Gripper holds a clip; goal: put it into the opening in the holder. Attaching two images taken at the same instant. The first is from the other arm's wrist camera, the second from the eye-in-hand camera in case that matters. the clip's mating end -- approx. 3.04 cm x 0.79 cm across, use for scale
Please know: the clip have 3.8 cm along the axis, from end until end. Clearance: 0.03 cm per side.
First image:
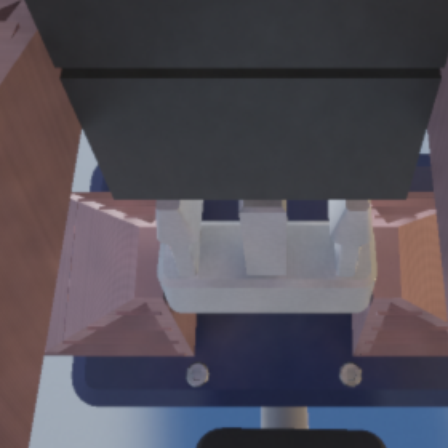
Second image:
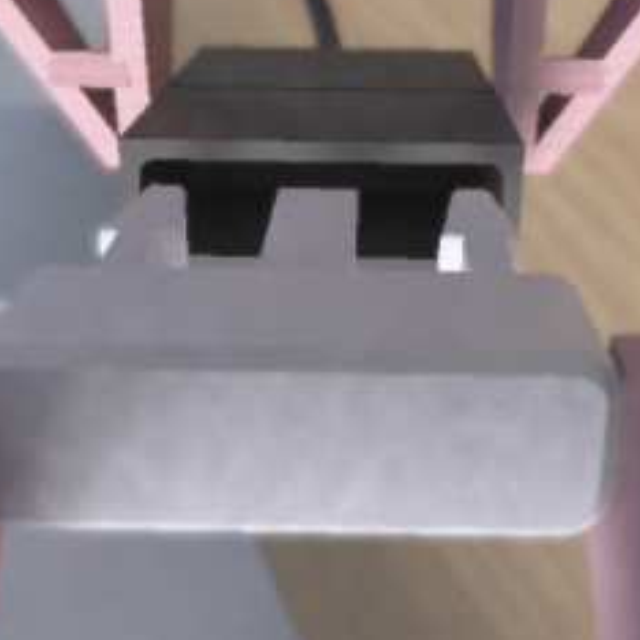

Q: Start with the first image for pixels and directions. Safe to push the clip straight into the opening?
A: Yes. It's lined up and straight, so guide it straight in.
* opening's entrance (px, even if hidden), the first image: (261, 156)
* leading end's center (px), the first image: (263, 182)
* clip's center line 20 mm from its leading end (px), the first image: (266, 242)
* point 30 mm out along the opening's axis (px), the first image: (267, 251)
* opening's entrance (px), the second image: (321, 210)
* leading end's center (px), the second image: (318, 235)
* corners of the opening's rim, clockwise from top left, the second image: (137, 158), (505, 163), (499, 260), (144, 255)
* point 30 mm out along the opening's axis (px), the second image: (304, 339)
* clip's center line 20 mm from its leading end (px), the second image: (305, 326)
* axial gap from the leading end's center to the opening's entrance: 7.2 mm
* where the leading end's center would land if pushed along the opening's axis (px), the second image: (321, 211)
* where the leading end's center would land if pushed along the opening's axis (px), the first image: (261, 155)
